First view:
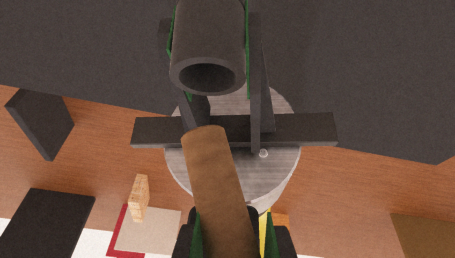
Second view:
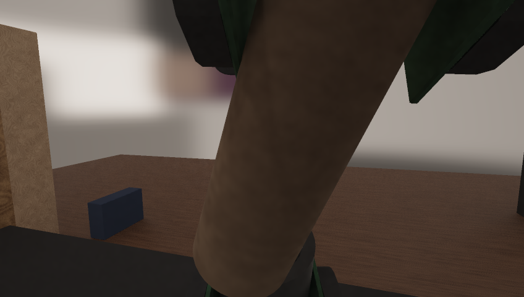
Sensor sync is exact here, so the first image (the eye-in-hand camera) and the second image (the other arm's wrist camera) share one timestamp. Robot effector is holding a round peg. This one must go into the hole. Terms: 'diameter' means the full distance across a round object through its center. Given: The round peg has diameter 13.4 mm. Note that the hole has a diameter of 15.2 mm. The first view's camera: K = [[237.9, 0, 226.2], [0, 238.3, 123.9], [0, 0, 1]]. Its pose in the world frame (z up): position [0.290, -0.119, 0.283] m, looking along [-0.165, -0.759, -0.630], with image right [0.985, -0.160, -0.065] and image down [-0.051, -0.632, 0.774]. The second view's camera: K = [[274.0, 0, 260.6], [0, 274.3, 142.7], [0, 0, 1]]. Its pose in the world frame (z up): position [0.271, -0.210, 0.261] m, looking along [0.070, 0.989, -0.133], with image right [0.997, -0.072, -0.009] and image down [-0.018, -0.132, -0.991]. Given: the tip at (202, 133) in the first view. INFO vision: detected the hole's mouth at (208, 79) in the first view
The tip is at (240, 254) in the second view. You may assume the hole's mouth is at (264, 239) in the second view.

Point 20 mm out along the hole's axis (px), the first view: (204, 154)
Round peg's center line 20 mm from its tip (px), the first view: (219, 200)
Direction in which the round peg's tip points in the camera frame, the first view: [-0.27, -0.91, 0.32]
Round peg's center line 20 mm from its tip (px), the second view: (289, 131)
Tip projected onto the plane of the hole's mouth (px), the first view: (203, 100)
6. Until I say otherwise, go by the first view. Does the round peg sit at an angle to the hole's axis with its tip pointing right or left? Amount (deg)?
Left, 16 deg
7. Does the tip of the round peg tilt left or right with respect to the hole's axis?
Left
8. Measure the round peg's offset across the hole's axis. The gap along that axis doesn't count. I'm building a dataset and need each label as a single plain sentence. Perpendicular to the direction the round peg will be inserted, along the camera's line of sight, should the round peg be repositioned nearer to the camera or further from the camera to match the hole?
It should be repositioned nearer to the camera.
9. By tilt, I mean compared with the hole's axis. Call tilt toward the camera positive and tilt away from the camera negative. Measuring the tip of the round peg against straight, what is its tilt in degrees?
-2°
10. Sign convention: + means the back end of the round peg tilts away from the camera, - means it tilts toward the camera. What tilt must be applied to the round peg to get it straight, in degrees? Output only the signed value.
+2
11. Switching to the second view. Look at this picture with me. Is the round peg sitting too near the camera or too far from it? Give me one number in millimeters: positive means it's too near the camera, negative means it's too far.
+12.7 mm
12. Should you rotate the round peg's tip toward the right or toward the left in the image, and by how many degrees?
Toward the right, 16°
